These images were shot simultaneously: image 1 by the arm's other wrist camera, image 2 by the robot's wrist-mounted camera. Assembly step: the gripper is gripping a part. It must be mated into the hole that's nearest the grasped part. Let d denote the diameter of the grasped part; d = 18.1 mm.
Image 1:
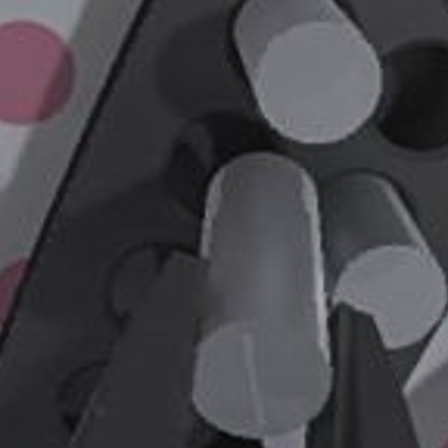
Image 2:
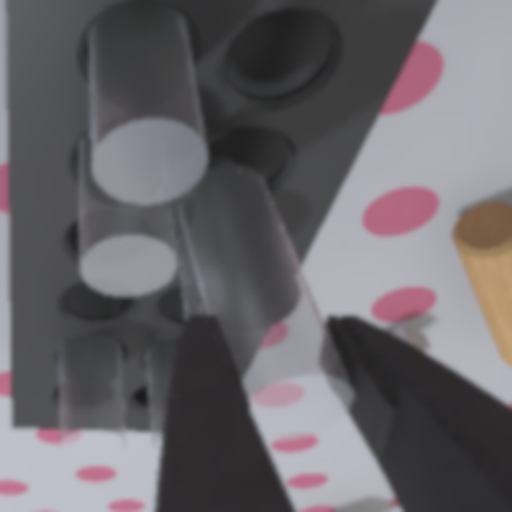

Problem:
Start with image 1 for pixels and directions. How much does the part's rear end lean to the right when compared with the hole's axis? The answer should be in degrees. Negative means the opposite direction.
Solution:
-7
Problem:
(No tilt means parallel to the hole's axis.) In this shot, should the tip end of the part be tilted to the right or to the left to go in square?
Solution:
It should be tilted to the left.
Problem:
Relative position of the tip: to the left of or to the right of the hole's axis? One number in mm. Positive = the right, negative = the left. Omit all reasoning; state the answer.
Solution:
5
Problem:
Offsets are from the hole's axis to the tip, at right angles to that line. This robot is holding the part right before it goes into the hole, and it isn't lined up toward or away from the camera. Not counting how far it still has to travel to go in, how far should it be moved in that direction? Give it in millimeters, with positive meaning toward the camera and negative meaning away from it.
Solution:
+3 mm
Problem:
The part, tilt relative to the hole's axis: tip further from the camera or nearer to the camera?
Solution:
nearer
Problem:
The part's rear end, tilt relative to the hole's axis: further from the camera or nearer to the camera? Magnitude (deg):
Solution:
further, 3°
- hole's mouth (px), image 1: (225, 172)
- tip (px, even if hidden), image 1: (262, 200)
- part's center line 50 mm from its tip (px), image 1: (259, 370)
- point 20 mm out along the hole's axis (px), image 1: (235, 215)
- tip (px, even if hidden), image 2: (221, 197)
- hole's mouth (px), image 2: (242, 166)
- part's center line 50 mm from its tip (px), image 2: (291, 398)
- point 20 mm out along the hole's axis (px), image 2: (257, 237)
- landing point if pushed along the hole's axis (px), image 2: (215, 167)
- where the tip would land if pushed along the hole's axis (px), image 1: (256, 182)
